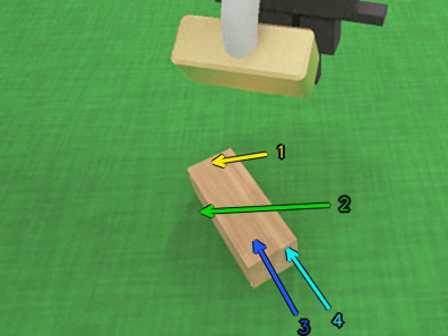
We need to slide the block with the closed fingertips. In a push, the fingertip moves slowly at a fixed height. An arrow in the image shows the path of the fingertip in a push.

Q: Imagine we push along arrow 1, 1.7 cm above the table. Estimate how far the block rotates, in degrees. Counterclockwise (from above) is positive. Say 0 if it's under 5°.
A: 19

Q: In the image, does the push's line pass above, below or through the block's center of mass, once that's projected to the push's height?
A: Above it

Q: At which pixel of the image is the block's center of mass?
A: [241, 213]

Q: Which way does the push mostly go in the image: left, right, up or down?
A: left

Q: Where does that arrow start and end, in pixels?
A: From [265, 154] to [214, 162]
